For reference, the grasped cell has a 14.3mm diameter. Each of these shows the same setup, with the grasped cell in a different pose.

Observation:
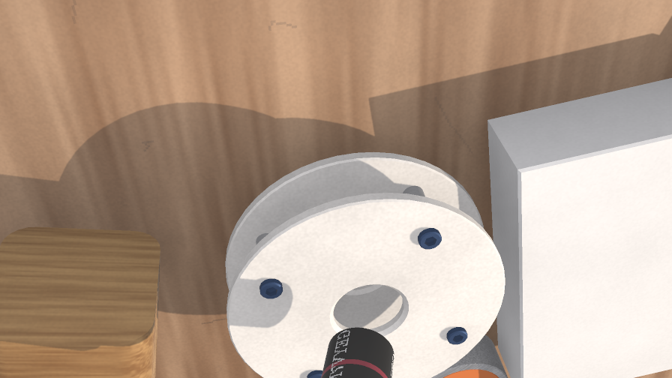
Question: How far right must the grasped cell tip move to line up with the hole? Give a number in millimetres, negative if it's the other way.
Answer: 4
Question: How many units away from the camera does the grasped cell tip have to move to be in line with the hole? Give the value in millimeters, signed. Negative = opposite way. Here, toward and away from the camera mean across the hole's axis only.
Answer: 2
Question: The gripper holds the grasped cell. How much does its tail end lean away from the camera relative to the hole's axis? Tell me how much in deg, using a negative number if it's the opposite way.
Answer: -9
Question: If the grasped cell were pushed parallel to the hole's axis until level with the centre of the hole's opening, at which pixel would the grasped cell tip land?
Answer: (352, 310)
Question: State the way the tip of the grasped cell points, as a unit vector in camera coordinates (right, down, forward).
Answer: [0.15, -0.51, 0.85]

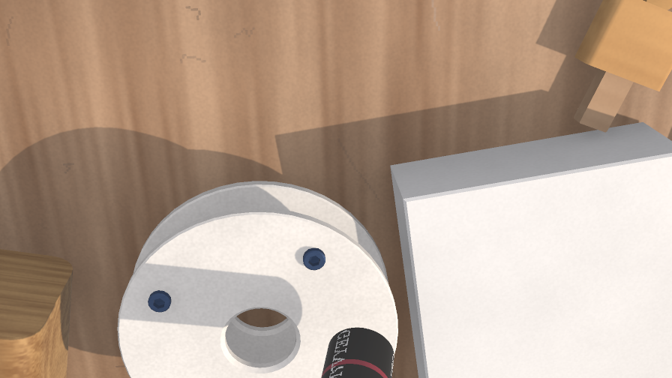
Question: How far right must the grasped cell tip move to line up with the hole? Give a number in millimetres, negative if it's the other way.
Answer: -22
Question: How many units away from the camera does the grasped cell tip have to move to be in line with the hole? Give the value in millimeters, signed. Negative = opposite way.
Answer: 4
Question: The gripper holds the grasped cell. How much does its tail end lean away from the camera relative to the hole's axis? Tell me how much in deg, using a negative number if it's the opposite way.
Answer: 7
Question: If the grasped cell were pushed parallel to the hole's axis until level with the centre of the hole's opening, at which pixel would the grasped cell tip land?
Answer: (355, 319)
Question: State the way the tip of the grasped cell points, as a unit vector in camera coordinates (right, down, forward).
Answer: [0.15, -0.51, 0.85]

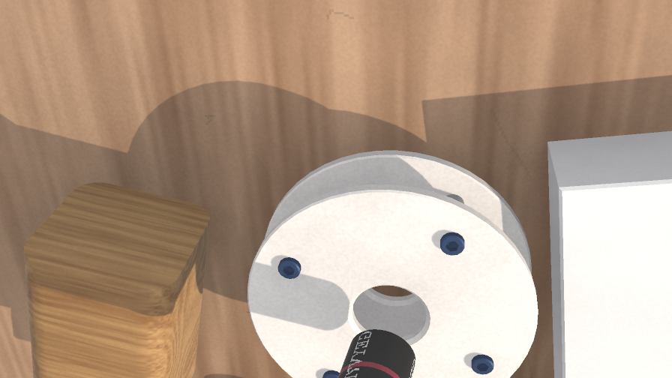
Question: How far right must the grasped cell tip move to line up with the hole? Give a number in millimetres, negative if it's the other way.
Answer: 0
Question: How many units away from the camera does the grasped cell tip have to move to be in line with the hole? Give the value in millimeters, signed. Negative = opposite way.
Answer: -2
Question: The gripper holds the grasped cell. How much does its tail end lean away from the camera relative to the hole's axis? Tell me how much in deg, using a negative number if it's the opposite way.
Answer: 2
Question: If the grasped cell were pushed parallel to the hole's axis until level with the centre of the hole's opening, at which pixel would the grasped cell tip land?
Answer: (386, 323)
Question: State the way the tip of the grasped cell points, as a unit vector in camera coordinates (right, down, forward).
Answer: [0.28, -0.52, 0.81]

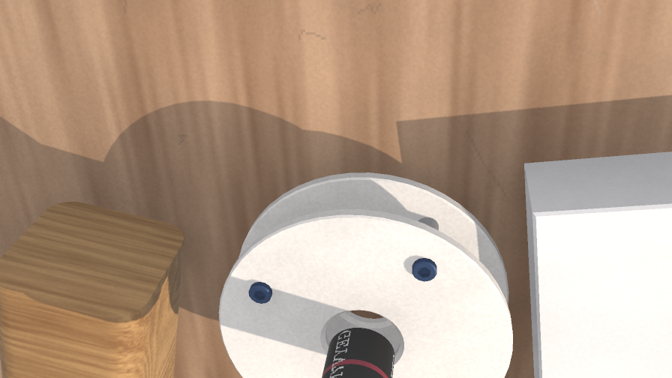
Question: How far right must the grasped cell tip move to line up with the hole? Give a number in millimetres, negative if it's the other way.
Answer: 0
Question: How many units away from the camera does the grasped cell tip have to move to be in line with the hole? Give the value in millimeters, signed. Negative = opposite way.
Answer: 1
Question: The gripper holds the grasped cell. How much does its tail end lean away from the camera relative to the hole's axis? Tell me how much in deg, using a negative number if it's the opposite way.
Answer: 0
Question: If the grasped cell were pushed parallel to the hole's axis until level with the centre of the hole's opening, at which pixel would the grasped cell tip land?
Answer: (363, 341)
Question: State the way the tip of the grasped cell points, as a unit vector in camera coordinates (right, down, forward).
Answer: [0.16, -0.50, 0.85]

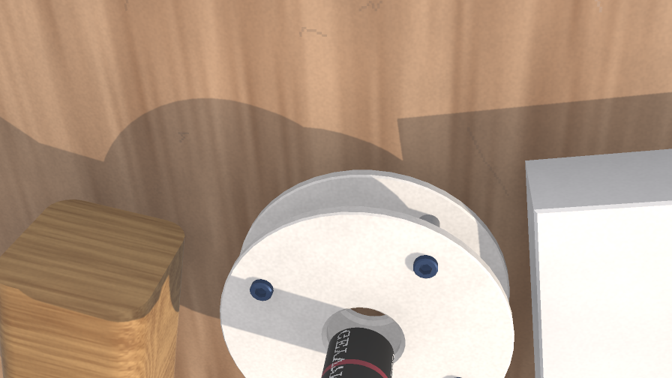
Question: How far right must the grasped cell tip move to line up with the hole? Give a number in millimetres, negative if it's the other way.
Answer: 0
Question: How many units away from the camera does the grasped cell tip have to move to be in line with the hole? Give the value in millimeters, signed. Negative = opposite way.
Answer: 0
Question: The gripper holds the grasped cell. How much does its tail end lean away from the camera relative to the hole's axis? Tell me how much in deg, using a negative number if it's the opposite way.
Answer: 0
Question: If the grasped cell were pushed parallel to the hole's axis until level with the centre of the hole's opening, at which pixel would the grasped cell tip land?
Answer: (363, 339)
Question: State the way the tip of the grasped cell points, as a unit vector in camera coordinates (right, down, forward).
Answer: [0.15, -0.51, 0.85]

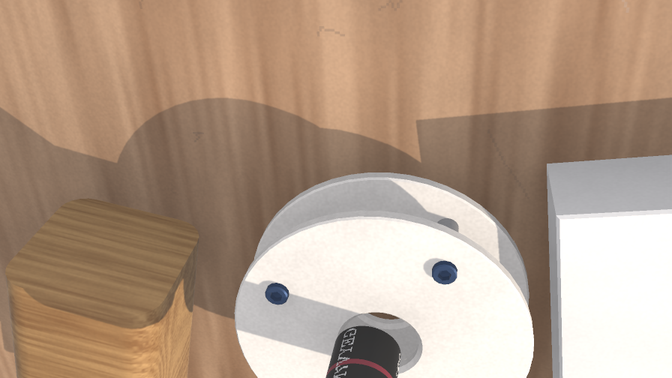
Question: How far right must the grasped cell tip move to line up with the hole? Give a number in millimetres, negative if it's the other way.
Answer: 2
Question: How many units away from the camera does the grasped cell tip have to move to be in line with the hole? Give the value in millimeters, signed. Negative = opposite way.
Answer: 0
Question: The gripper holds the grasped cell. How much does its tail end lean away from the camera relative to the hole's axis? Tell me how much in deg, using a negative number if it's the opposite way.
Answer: 1
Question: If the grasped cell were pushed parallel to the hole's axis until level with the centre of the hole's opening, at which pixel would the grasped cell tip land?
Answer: (369, 342)
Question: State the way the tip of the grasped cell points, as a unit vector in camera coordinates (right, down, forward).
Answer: [0.19, -0.53, 0.82]

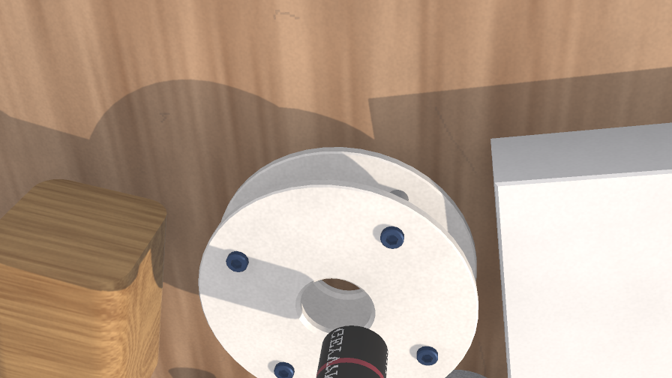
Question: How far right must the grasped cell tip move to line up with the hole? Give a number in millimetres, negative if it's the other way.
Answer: -6
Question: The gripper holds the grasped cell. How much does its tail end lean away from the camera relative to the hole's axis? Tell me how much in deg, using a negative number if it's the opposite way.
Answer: 0
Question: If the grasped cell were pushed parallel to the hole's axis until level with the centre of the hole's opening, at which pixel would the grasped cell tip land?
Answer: (361, 314)
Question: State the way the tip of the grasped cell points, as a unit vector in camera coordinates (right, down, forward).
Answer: [0.12, -0.52, 0.85]

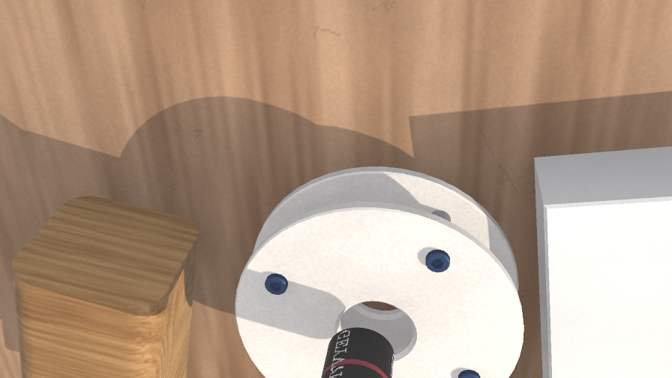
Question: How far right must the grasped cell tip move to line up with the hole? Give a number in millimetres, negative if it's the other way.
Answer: 2
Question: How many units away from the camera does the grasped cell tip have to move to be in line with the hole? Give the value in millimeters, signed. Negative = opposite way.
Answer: 1
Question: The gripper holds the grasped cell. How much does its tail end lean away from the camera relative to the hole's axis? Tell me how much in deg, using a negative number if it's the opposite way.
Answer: 0
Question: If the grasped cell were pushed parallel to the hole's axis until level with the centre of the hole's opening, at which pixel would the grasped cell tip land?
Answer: (364, 328)
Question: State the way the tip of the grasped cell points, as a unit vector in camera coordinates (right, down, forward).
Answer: [0.15, -0.51, 0.85]
